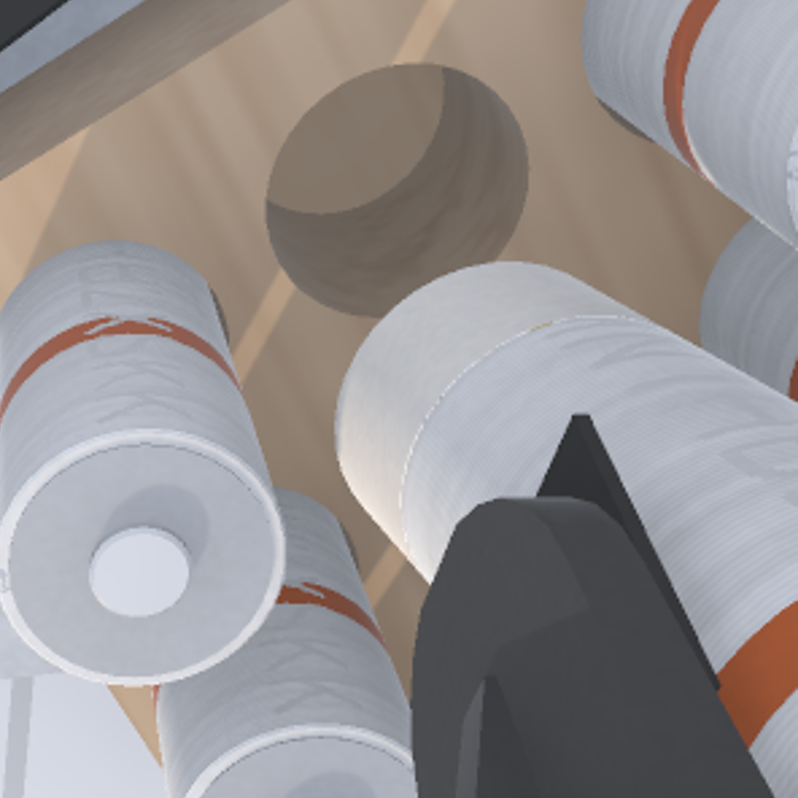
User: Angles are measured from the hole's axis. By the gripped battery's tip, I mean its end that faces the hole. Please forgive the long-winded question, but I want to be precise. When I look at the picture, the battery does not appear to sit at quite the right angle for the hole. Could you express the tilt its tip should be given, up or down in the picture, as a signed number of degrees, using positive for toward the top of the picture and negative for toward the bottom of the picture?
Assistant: +5°
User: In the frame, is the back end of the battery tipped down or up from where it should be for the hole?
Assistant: up
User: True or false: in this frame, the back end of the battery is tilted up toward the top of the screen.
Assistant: True
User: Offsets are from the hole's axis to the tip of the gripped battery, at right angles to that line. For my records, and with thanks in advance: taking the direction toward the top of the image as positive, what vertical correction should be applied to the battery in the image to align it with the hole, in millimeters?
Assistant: +4.8 mm
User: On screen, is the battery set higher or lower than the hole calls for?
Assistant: lower
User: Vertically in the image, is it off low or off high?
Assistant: Low
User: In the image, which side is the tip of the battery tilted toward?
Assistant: Left
